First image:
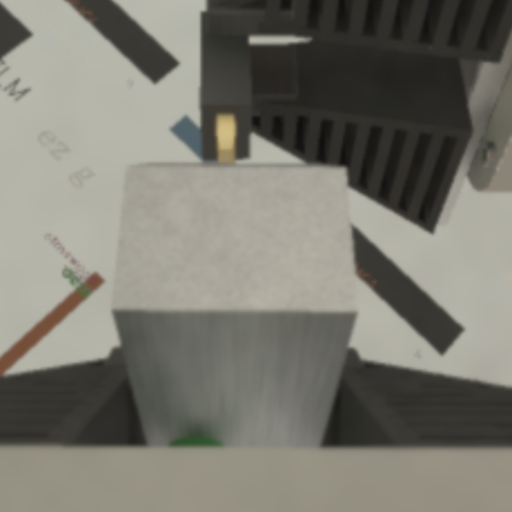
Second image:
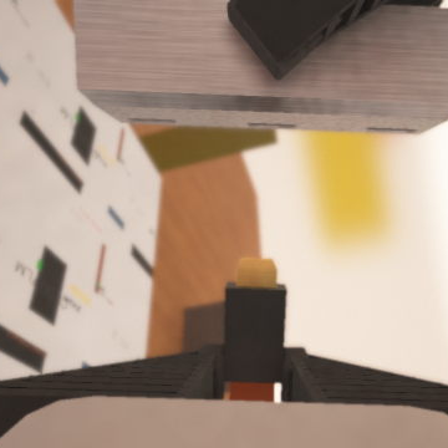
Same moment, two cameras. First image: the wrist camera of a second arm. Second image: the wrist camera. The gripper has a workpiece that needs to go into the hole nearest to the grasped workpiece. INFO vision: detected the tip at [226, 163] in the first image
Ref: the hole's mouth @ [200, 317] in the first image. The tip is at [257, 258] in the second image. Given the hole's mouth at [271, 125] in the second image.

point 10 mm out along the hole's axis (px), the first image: [202, 257]
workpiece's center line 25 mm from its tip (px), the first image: [225, 55]
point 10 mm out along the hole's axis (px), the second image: [269, 172]
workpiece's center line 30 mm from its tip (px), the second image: [252, 380]
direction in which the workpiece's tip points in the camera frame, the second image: [0.04, -0.98, -0.21]
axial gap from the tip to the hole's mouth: 29.6 mm
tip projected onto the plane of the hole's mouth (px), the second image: [261, 122]
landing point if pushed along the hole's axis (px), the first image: [223, 324]
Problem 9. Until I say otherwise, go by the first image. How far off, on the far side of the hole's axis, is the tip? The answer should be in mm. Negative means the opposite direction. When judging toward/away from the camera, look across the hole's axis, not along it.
2.0
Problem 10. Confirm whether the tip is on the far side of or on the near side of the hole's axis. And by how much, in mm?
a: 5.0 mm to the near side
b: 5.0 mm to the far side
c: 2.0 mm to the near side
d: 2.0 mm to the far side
d
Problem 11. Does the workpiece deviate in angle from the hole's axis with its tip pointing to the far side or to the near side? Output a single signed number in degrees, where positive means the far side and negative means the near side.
-0.2
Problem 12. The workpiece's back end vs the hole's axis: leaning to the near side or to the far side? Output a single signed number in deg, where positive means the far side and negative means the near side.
0.2
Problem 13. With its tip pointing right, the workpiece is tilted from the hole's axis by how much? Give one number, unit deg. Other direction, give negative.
1.2
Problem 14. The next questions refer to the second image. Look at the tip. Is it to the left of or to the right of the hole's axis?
left
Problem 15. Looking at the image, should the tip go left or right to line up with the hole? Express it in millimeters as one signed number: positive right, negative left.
2.1
